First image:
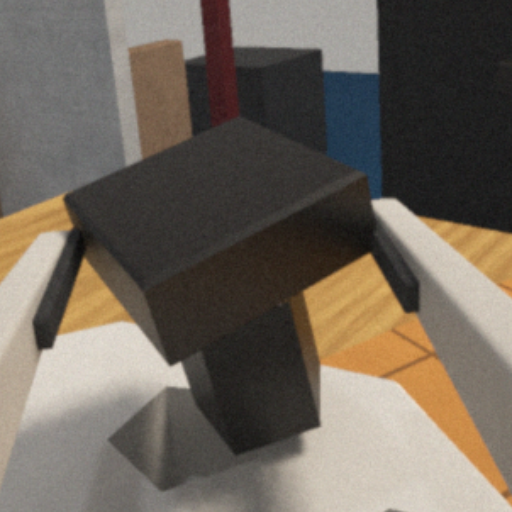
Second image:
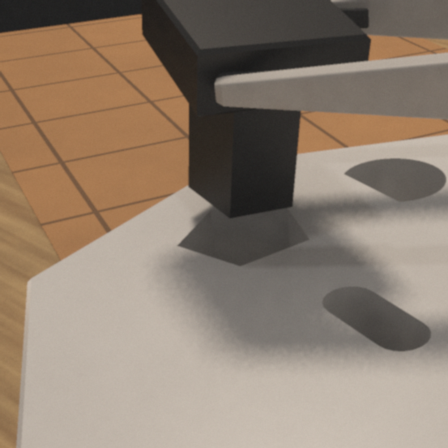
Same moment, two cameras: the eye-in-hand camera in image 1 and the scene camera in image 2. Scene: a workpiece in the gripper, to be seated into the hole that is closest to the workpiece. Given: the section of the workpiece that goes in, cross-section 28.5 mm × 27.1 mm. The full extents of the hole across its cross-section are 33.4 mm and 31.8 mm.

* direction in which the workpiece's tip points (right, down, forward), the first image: [0.24, 0.88, 0.41]
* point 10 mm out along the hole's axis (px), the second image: (241, 197)

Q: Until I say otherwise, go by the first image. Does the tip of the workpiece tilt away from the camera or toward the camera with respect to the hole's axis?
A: away
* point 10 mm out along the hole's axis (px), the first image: (184, 389)
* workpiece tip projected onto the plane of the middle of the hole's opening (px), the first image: (265, 420)

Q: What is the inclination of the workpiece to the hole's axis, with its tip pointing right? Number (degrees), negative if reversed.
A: 9.2

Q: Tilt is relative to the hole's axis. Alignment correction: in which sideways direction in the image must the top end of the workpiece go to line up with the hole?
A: Right
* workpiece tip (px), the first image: (263, 398)
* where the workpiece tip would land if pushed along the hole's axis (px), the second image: (246, 205)
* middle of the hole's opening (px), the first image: (189, 430)
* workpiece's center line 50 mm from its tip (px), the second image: (253, 15)
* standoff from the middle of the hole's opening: 5 mm

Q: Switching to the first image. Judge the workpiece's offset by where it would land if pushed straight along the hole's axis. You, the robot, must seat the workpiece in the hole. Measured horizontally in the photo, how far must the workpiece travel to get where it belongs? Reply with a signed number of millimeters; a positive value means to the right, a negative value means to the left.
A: -16 mm

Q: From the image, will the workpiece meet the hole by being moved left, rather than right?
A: Yes
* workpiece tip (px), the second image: (245, 187)
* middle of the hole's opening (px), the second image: (245, 232)

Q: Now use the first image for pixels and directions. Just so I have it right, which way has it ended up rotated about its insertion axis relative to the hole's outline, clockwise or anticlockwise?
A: Clockwise

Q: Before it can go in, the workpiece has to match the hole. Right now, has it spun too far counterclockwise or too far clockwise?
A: clockwise

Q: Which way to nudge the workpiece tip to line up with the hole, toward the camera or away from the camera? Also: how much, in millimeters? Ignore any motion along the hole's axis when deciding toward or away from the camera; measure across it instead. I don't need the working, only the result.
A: toward, 1 mm
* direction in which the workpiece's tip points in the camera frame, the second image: [-0.15, 0.80, 0.58]
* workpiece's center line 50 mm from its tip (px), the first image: (204, 195)

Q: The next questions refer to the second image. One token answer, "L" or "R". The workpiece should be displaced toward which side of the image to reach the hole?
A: L

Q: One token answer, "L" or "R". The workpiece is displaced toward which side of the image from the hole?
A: R

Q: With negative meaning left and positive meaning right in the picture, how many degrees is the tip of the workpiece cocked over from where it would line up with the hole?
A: -6.8°
